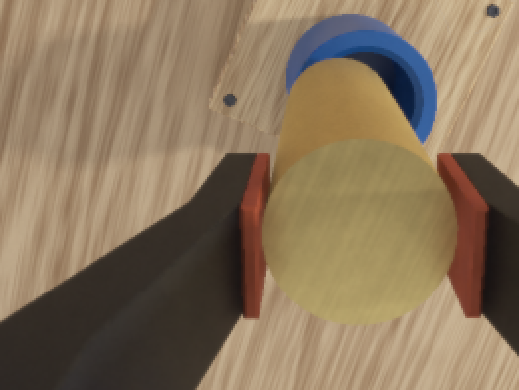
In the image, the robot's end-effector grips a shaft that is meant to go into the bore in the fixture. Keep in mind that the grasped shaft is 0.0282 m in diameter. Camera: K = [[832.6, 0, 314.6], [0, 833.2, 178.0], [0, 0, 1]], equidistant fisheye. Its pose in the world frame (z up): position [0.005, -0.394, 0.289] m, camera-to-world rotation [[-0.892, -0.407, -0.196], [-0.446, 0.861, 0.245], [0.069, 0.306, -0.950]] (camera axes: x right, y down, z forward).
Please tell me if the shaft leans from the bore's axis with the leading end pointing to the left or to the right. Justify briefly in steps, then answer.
Leading end at (339, 109)
50 mm back along its center line: (345, 147)
If it were straight, that would be at (361, 162)
The difference has a component of 15.9 px to the left
At about 4.66 px/mm, that's 15.9 / 4.66 = 3.4 mm
Its back end leans asin(3.4 / 50) = 4° that way, so its leading end points to the right
Answer: right
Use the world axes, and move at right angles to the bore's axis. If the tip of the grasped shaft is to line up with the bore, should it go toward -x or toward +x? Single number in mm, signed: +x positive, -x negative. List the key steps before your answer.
Move to the right ≈ 8.0 mm, along [-0.89, -0.45, 0.00]
Move toward the bottom of the picture ≈ 0.1 mm, along [-0.45, 0.89, 0.00]
x: 8.0 × -0.89 + 0.1 × -0.45 = -7.2 mm
Answer: -7.2
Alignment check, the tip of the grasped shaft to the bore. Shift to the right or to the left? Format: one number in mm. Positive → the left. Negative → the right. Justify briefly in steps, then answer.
Leading end at (339, 109), bore at (365, 103)
Gap along the axis ≈ 6.6 mm
Pushed straight in, it lands at (336, 103)
Its miss has a component of 28.5 px to the left
Scale that way ≈ 3.56 px/mm
Offset = 28.5 / 3.56 = 8.0 mm
Answer: -8.0
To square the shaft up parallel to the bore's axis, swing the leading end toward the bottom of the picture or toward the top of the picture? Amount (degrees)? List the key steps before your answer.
Leading end at (339, 109)
50 mm back along its center line: (345, 147)
If it were straight, that would be at (361, 162)
The difference has a component of 14.3 px toward the top of the picture
At about 4.51 px/mm, that's 14.3 / 4.51 = 3.2 mm
Its back end leans asin(3.2 / 50) = 4° that way, so its leading end points toward the bottom of the picture
Answer: 4° up
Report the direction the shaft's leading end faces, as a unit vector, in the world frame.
[-0.09, 0.03, -1.00]
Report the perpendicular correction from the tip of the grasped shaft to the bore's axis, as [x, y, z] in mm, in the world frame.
[-7.2, -3.5, 0.0]
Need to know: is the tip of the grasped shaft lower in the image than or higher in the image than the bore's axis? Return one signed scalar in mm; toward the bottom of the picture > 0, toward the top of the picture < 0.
-0.1
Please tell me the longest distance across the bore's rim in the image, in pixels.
103
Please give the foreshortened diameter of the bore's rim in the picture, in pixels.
99
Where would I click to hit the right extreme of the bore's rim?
(416, 103)
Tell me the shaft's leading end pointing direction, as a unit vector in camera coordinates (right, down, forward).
[0.00, -0.25, 0.97]
